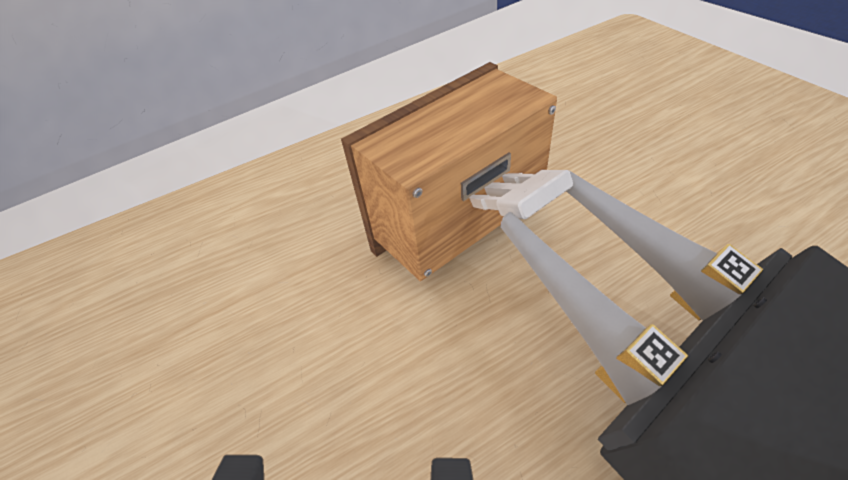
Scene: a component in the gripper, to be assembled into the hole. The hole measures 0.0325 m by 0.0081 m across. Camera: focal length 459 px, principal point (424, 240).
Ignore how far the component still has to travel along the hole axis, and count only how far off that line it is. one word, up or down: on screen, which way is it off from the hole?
down
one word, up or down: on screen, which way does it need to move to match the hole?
up
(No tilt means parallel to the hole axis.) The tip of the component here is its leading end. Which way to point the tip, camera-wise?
Toward the camera.
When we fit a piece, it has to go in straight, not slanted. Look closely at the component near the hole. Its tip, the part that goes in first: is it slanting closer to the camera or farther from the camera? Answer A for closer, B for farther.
B
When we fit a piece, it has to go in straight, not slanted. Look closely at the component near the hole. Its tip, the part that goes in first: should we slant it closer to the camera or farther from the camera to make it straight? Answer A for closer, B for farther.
A
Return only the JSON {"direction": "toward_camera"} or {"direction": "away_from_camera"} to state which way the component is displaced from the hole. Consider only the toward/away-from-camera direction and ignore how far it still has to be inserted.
{"direction": "away_from_camera"}
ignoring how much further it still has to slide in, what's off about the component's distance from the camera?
it's too far
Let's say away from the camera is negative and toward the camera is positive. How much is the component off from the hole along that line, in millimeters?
-2.6 mm
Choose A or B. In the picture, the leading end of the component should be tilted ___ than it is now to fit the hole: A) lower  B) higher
B
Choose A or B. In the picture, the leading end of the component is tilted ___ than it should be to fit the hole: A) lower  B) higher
A
